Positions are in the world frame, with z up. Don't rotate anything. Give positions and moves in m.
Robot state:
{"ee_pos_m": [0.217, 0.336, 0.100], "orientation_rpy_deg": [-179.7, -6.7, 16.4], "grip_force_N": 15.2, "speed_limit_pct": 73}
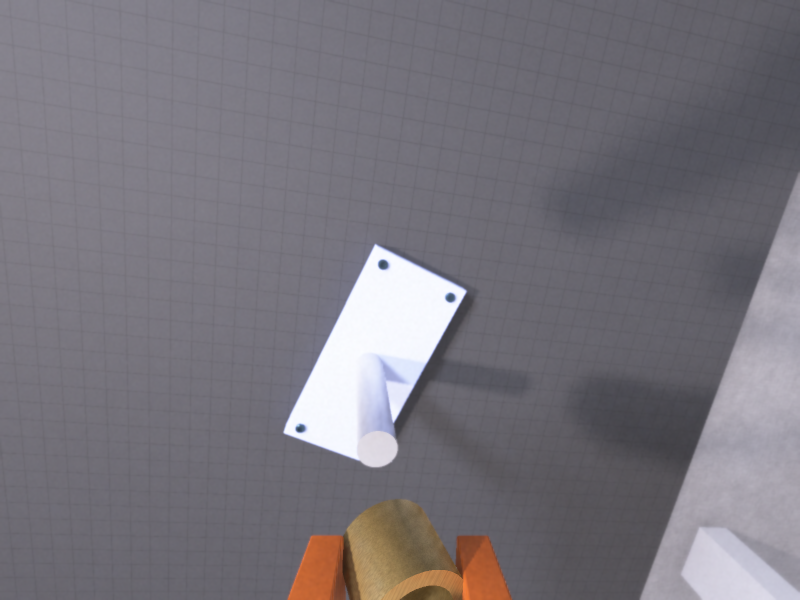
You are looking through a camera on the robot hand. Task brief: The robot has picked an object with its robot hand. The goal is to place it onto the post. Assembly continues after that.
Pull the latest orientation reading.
[-179.7, -6.7, 16.4]
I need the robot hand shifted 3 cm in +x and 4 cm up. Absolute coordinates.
[0.247, 0.336, 0.140]
